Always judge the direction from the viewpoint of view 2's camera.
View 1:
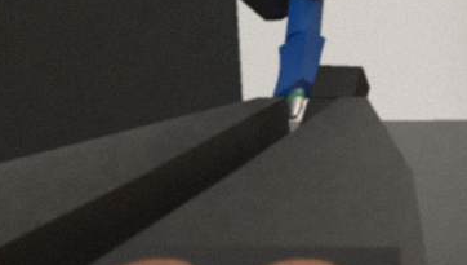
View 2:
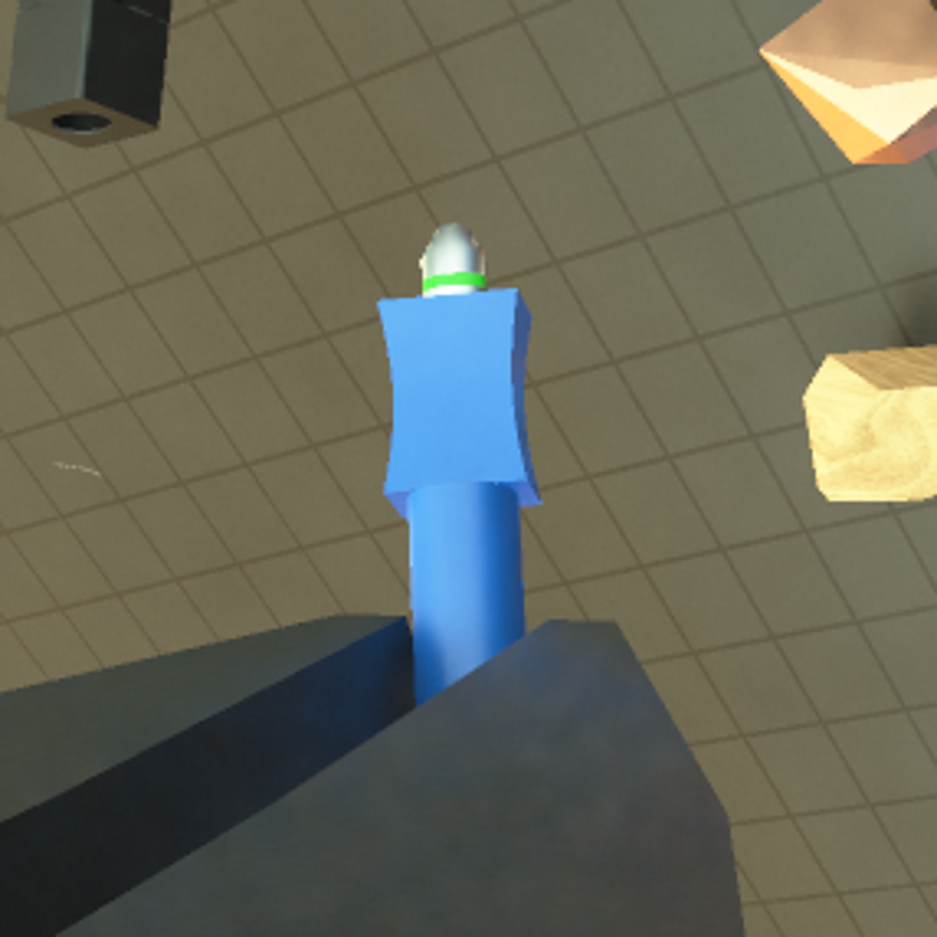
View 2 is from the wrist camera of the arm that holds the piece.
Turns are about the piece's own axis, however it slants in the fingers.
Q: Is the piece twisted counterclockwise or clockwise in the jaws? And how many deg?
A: 0°
